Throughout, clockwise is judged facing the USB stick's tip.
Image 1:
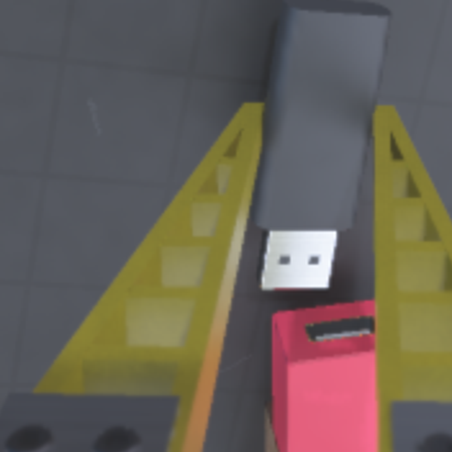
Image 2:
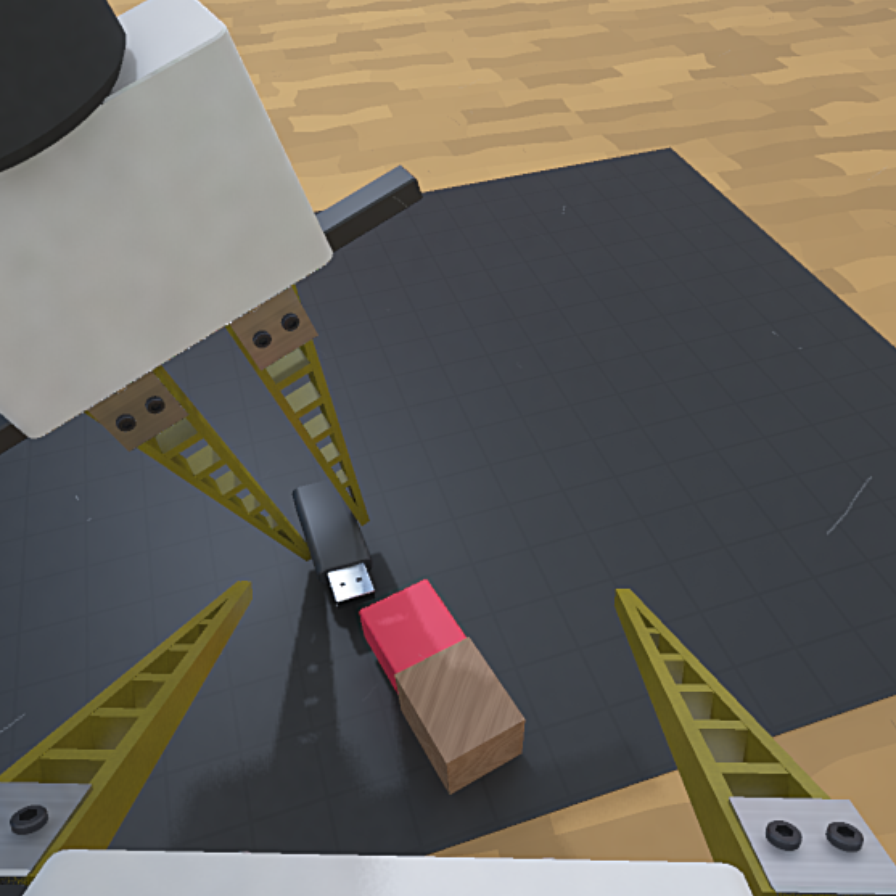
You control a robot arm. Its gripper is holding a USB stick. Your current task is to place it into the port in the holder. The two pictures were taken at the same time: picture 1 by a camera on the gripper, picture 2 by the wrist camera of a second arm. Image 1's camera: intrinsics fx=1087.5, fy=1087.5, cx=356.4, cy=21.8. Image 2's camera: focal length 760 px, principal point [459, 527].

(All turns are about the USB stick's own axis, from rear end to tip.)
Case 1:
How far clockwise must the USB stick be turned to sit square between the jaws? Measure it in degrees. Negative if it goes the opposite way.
-17
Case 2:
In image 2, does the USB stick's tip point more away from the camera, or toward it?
Toward
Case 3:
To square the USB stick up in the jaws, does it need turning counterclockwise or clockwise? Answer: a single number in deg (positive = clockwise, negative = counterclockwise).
-17
